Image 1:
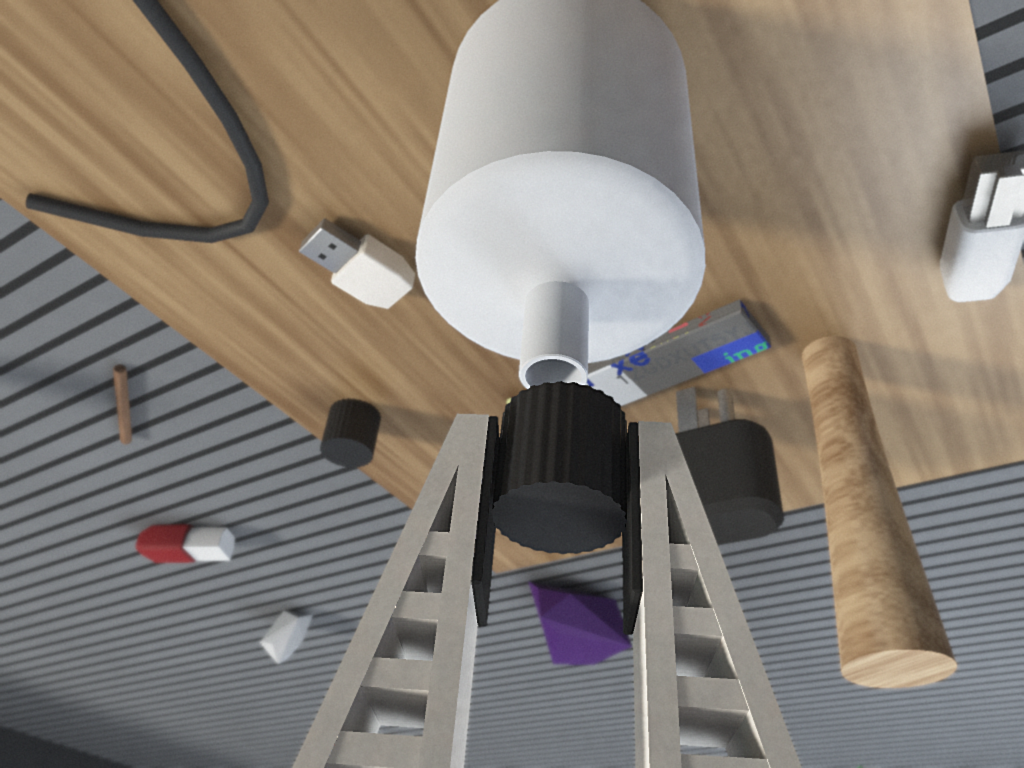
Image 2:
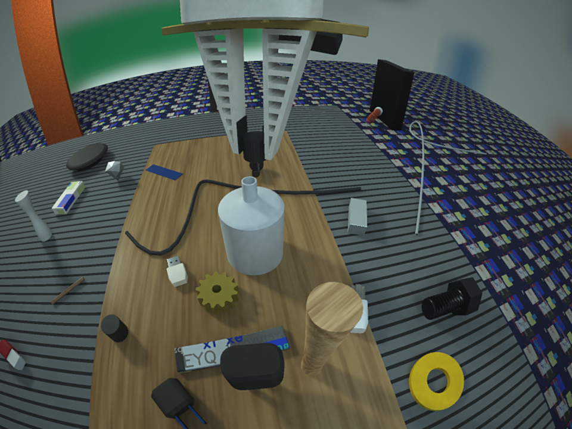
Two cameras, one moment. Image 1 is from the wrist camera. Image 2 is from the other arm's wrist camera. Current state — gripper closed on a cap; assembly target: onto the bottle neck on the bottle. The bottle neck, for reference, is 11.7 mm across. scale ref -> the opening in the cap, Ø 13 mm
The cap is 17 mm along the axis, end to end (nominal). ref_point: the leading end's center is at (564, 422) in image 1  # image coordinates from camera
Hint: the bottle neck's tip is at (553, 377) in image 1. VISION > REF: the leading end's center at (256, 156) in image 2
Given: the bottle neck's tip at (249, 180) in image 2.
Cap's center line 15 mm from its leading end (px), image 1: (559, 508)
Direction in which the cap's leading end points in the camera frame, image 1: [0.09, -0.76, 0.65]
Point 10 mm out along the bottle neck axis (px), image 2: (248, 169)
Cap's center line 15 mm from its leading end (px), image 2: (255, 138)
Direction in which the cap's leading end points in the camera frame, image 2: [-0.02, 0.76, 0.65]
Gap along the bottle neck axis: 16 mm
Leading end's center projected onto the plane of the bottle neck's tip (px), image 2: (256, 174)
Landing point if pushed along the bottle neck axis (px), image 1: (567, 340)

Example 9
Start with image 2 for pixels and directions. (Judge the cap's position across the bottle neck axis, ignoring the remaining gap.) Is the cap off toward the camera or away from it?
away

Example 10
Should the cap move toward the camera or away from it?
toward

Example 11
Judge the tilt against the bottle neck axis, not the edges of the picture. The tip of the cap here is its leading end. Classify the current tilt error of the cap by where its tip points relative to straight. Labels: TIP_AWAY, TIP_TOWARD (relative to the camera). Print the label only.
TIP_TOWARD

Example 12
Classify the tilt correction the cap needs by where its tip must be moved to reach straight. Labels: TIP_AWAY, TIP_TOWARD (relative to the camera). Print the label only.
TIP_AWAY

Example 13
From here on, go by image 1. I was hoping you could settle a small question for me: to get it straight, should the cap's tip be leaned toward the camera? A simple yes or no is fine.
Yes
